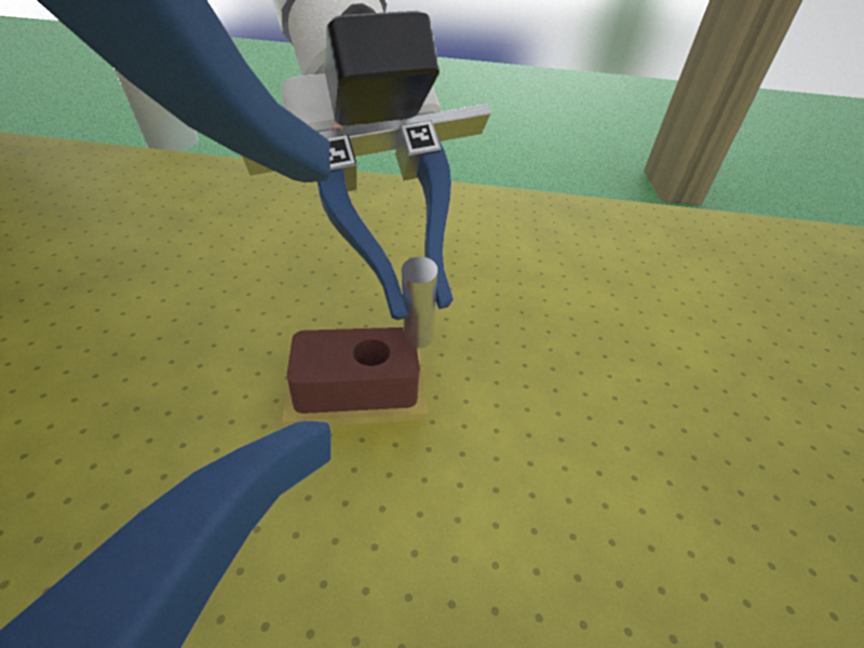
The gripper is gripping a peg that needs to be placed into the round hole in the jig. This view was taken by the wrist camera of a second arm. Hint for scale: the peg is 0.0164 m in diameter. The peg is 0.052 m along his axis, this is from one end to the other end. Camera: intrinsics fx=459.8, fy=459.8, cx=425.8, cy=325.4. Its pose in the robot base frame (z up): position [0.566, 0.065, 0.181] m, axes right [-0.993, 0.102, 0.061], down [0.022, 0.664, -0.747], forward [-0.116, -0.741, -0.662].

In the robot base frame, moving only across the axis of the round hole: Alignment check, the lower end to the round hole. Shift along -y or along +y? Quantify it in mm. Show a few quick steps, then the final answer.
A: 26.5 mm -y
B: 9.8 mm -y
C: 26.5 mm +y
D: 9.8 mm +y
Move right ≈ -25.0 mm, along [-1.00, 0.07, 0.00]
Move farther from the camera ≈ -11.5 mm, along [-0.07, -1.00, 0.00]
y: -25.0 × 0.07 + -11.5 × -1.0 = 9.8 mm
=> D
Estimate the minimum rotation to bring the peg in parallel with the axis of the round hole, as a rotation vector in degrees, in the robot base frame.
[12, -4, 0]
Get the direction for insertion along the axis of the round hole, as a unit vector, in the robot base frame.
[0.00, 0.00, -1.00]
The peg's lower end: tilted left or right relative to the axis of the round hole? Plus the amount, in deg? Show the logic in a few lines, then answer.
Lower end at [419, 335]
50 mm back along its center line: [419, 272]
If it were straight, that would be at [424, 257]
The difference has a component of 5.5 px left
At about 2.16 px/mm, that's 5.5 / 2.16 = 2.5 mm
Its upper end leans asin(2.5 / 50) = 3° that way, so its lower end points right
=> 3° right
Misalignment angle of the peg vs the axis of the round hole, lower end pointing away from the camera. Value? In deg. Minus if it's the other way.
12
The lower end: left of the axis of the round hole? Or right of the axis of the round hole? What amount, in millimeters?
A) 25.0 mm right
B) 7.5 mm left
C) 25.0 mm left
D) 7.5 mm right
A
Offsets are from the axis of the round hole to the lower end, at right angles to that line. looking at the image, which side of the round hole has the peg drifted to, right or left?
right
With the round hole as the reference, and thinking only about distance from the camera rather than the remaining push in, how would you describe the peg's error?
Further from the camera than the target
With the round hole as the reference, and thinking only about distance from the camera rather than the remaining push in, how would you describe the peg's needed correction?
Closer to the camera
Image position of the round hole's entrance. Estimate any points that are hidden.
[371, 352]
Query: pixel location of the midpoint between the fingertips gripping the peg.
[423, 312]
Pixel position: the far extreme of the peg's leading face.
[418, 323]
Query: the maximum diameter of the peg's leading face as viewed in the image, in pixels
30
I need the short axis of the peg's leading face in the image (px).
25
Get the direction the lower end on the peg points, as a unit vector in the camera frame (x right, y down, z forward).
[-0.02, 0.59, 0.81]
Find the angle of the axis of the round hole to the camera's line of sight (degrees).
45
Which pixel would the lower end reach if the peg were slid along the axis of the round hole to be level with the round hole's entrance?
[418, 338]
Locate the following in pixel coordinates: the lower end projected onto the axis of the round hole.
[371, 349]
